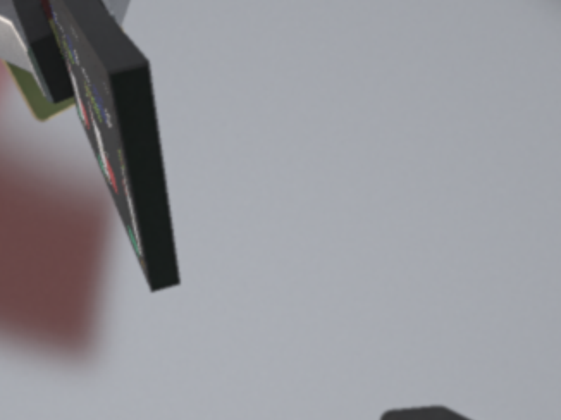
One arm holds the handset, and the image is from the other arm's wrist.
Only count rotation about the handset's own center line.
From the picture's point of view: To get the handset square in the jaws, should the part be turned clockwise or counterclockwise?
counterclockwise

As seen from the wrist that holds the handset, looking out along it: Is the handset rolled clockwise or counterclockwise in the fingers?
counterclockwise
